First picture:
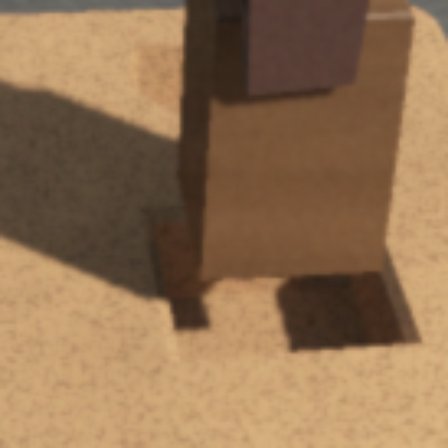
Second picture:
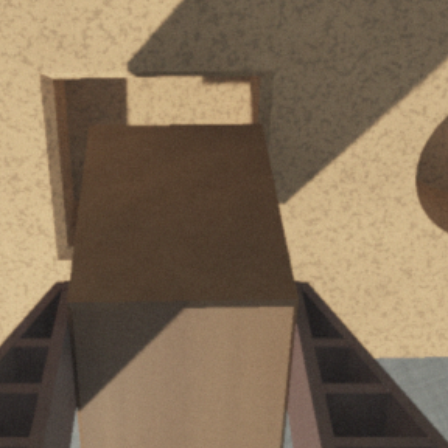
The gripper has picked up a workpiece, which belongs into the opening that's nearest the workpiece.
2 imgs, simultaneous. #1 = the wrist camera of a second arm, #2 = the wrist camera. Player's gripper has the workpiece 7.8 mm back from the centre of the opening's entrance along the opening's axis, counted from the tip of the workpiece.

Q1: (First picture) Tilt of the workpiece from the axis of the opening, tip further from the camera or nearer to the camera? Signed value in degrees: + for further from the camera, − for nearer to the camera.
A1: 0

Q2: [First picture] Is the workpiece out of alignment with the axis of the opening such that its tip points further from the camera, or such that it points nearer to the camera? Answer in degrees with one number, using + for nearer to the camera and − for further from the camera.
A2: 0

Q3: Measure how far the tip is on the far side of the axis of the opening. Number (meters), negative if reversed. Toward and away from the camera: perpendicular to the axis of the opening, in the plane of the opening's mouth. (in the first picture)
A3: 0.003

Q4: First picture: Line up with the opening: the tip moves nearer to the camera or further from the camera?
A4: Nearer

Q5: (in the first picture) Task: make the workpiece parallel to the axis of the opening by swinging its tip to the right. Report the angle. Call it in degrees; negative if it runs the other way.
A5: 1

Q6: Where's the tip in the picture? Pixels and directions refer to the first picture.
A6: [276, 224]

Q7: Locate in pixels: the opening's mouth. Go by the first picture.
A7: [275, 273]

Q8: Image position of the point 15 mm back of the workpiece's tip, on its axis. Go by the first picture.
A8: [282, 150]

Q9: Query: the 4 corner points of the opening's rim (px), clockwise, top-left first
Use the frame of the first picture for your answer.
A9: [153, 214], [359, 203], [408, 336], [180, 352]

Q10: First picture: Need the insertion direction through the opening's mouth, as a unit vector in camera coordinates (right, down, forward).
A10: [-0.05, 0.82, 0.58]

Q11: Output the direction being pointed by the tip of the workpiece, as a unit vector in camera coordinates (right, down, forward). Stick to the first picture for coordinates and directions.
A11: [-0.06, 0.82, 0.57]

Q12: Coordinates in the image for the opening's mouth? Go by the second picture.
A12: [158, 171]

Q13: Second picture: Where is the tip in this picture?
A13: [176, 194]

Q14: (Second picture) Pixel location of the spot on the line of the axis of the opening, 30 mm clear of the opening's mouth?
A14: [159, 268]

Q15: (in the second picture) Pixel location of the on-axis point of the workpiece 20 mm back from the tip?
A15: [178, 261]

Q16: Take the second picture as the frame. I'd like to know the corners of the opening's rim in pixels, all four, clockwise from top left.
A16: [51, 83], [261, 80], [252, 249], [66, 252]

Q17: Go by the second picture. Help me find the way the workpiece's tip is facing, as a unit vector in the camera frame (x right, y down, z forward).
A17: [-0.02, -0.57, 0.82]

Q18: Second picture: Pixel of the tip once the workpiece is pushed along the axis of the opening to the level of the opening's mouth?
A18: [175, 172]

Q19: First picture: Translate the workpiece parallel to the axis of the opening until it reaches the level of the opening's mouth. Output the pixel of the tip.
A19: [273, 261]

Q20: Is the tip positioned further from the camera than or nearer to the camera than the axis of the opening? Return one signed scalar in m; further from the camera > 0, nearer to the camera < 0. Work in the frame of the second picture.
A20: 0.000
